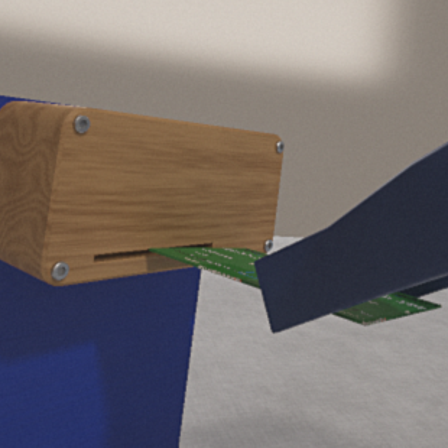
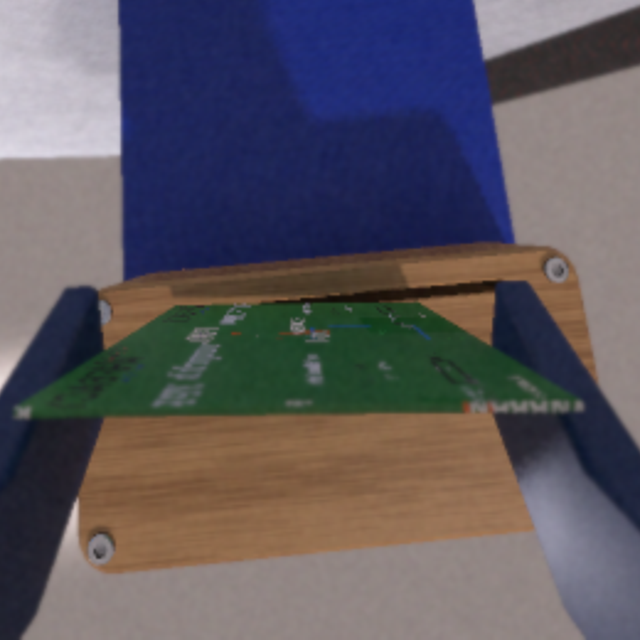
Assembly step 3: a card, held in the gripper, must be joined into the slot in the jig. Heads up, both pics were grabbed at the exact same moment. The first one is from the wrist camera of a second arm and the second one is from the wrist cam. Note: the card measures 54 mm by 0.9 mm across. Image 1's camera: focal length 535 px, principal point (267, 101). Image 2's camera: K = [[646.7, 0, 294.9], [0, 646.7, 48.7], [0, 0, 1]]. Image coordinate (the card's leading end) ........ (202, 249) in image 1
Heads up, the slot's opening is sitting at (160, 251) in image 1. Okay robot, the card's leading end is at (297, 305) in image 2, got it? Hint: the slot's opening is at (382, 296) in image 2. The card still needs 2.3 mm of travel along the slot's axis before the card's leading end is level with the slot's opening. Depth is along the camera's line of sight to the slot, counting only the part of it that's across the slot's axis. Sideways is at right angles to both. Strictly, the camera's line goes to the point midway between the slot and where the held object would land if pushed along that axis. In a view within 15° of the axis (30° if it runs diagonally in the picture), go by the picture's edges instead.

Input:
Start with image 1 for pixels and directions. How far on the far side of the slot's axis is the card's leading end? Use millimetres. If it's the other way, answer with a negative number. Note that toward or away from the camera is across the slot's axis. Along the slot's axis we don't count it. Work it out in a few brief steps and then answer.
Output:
Tip at (202, 249), slot at (160, 251)
Gap along the axis ≈ 2.3 mm
Pushed straight in, it lands at (198, 247)
Its miss has a component of 34.3 px farther from the camera
Scale that way ≈ 1.86 px/mm
Offset = 34.3 / 1.86 = 18.4 mm
=> 18.4
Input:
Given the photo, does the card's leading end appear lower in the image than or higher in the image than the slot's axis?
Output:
Higher
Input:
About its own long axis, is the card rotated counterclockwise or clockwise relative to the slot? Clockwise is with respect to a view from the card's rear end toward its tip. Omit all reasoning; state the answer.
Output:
Clockwise
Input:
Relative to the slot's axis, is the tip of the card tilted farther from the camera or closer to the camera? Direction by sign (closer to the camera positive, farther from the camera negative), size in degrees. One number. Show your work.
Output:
If it were straight, the card would be seen about 47° from end-on
It's seen about 47° from end-on
Its rear end leans 47 - 47 = 0°
=> 0
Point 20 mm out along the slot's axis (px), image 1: (198, 264)
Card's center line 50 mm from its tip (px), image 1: (307, 282)
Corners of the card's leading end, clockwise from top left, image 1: (151, 247), (244, 247), (243, 250), (151, 250)
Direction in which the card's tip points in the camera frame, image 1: [-0.78, -0.05, 0.63]
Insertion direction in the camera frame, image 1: [-0.78, -0.05, 0.63]
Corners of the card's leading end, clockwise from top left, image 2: (182, 304), (412, 302), (412, 306), (182, 309)
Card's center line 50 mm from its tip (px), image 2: (297, 344)
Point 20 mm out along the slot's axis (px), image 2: (394, 306)
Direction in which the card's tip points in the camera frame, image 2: [0.00, 0.27, 0.96]
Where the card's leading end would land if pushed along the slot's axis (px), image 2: (297, 304)
